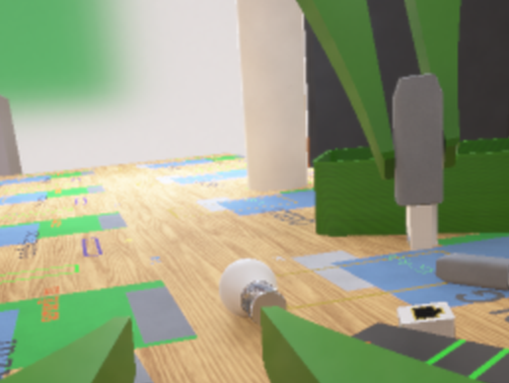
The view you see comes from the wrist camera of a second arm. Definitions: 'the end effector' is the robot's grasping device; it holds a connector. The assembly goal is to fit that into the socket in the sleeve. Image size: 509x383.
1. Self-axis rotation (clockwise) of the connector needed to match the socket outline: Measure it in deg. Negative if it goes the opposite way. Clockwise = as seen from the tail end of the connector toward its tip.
0

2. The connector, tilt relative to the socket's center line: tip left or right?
left

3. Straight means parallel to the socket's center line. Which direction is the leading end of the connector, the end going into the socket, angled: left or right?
left

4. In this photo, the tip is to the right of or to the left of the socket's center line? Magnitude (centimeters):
0.0 cm

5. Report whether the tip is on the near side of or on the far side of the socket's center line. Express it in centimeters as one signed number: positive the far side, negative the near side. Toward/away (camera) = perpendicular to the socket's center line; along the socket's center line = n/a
0.4

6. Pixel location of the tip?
[419, 245]

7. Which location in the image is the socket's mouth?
[424, 312]

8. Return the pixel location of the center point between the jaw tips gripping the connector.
[419, 163]

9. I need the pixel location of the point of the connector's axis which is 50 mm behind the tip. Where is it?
[417, 88]

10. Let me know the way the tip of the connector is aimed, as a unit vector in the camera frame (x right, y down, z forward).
[0.13, 0.92, 0.36]

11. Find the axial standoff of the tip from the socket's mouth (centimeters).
2.3 cm

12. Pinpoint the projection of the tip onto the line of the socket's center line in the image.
[418, 248]

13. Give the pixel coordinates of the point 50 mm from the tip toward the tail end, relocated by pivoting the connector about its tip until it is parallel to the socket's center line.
[405, 90]
